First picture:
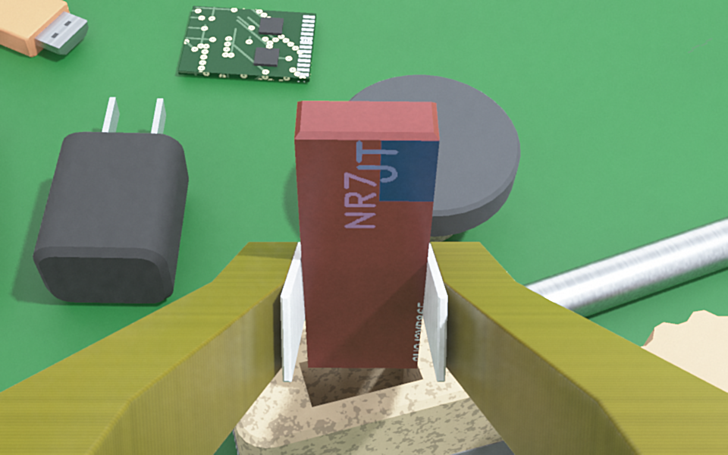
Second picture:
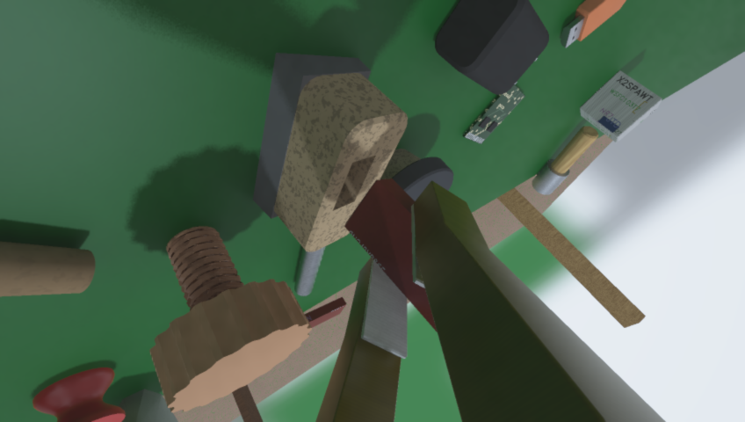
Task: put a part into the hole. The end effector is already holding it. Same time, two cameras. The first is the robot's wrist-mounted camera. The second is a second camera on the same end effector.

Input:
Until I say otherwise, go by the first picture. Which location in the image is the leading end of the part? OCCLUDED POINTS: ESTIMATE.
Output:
(362,352)

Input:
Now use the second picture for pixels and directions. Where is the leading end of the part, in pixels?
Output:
(366,201)

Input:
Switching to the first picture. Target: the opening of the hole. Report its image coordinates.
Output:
(360,371)

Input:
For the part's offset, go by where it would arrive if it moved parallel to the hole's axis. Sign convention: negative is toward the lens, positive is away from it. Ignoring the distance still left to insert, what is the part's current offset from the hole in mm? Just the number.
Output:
-1.0

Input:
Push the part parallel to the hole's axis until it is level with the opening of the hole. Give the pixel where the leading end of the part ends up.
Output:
(362,375)

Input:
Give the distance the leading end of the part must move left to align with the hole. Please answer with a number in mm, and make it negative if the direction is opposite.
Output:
0.3

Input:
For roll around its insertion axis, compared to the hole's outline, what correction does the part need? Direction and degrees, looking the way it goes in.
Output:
Counterclockwise 16.6°

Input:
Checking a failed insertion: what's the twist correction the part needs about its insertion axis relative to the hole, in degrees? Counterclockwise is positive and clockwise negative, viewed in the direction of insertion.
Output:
16.6°

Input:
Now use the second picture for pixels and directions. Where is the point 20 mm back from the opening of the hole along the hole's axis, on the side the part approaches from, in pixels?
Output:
(393,226)

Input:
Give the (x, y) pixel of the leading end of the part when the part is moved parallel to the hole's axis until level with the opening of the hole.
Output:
(351,184)

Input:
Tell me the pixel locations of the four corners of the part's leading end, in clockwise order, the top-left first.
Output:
(376,179), (387,178), (357,219), (345,222)

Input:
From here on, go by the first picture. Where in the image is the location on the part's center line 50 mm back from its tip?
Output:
(366,152)

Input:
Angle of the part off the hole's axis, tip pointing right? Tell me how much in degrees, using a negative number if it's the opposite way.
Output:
-0.1

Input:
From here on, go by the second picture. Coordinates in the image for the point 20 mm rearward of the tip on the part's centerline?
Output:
(408,246)

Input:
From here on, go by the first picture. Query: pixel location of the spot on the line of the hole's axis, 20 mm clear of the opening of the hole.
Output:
(361,307)

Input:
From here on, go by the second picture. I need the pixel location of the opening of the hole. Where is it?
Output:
(353,184)

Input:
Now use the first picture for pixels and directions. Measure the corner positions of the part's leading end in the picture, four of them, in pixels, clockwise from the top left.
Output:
(314,337), (411,337), (412,367), (312,366)
